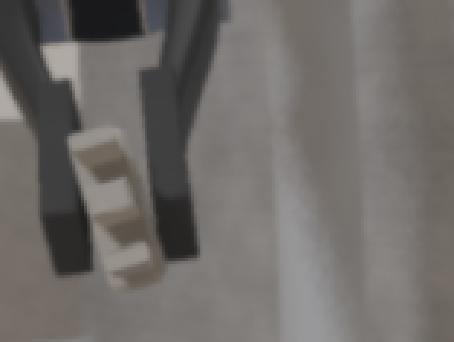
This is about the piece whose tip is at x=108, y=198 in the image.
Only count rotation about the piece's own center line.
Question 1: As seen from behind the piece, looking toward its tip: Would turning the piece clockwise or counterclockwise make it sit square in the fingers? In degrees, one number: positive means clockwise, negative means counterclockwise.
-9
